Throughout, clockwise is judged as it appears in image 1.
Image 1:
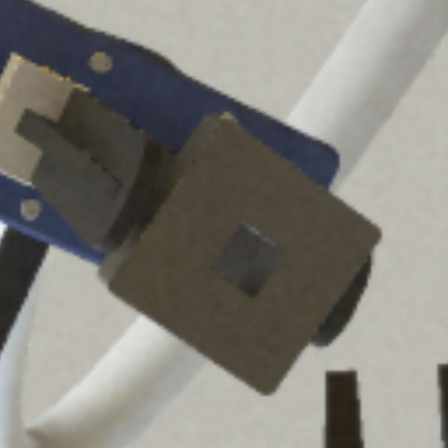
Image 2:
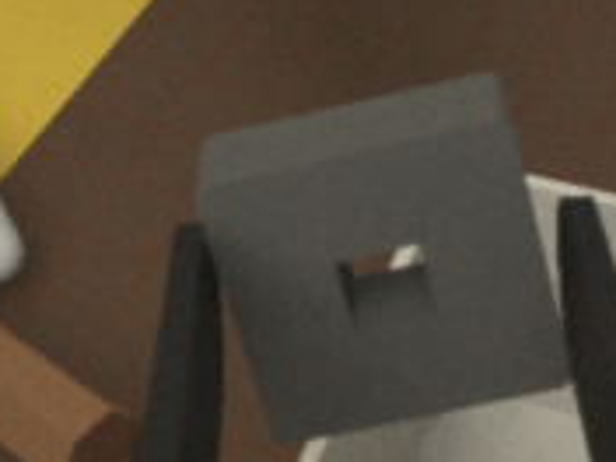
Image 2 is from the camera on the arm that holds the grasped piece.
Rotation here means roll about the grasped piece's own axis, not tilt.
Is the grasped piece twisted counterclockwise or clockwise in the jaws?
clockwise
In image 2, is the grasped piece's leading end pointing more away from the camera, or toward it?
away
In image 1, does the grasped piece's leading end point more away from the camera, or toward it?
toward
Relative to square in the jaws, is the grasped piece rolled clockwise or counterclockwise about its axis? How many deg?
10 degrees clockwise
